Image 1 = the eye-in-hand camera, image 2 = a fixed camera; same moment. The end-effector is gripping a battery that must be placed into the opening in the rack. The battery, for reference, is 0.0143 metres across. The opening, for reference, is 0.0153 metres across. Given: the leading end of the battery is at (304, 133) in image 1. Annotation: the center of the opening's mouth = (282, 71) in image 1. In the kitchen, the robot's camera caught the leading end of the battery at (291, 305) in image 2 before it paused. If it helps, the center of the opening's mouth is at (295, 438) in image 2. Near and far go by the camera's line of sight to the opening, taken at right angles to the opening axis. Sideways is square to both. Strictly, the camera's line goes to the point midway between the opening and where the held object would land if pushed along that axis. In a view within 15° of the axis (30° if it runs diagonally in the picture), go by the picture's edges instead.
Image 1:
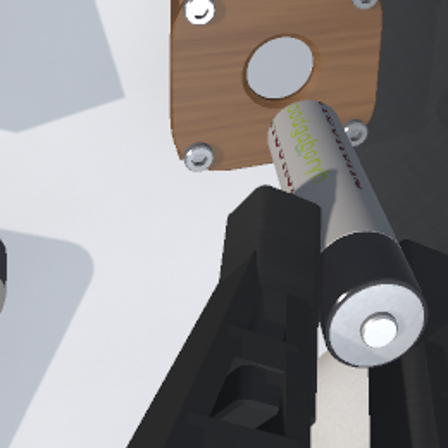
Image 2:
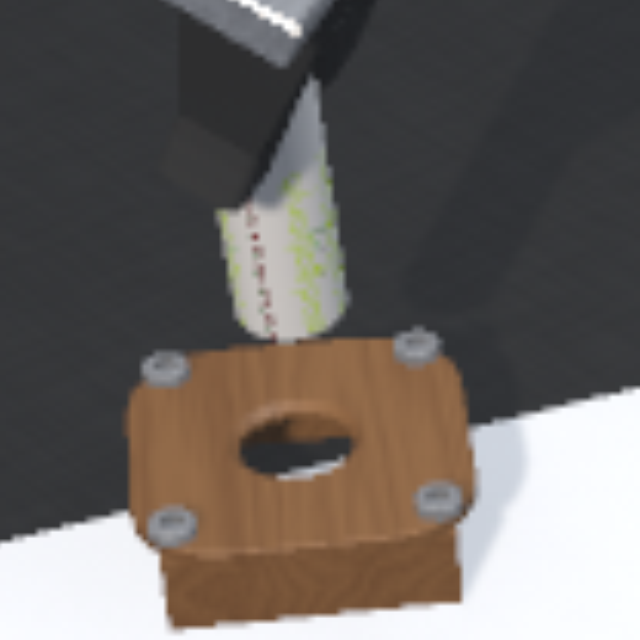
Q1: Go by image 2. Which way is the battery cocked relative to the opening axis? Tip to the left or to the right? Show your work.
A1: Tip at (291, 305)
20 mm back along its center line: (271, 183)
If it were straight, that would be at (276, 170)
The difference has a component of 6.5 px to the left
At about 8.11 px/mm, that's 6.5 / 8.11 = 0.8 mm
Its rear end leans asin(0.8 / 20) = 2° that way, so its tip points to the right
Final answer: right

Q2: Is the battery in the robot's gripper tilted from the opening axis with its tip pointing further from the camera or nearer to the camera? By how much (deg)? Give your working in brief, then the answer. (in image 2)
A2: If it were straight, the battery would be seen about 57° from end-on
It's seen about 50° from end-on
Its rear end leans 57 - 50 = 7° nearer to the camera, so its tip points further from the camera
Final answer: further, 7 deg

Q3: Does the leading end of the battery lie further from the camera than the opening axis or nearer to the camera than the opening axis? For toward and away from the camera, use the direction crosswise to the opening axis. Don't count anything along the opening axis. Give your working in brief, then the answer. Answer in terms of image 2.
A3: Image 2: tip at (291, 305), opening at (295, 438)
Image 1: tip at (304, 133), opening at (282, 71)
Let g be the gap along the axis, d the offset away from image 2's camera, and s the offset to the right in image 2
s ≈ 1.4 mm
In image 2 it looks 16.9 mm out along the axis: 0.82 g + 0.58 d = 16.9
In image 1 it looks -2.8 mm across the axis (right is positive): 0.87 d - 0.5 s = -2.8
Solving: g = 22.3 mm, d = -2.4 mm
Final answer: nearer

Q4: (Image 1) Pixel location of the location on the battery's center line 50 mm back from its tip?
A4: (377, 325)

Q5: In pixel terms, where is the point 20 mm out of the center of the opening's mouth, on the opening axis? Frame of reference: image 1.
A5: (312, 118)

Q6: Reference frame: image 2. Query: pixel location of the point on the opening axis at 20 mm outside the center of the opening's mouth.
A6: (281, 312)

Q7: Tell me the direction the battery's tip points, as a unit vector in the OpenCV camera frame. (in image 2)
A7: [0.02, 0.67, 0.74]

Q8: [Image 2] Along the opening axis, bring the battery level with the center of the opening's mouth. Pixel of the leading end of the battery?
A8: (306, 447)

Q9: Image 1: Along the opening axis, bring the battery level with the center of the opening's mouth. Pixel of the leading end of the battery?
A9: (271, 78)

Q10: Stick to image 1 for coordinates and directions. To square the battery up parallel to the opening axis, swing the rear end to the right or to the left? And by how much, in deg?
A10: right, 5 deg

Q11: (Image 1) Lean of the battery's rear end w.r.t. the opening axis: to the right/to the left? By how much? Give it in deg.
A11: left, 5 deg
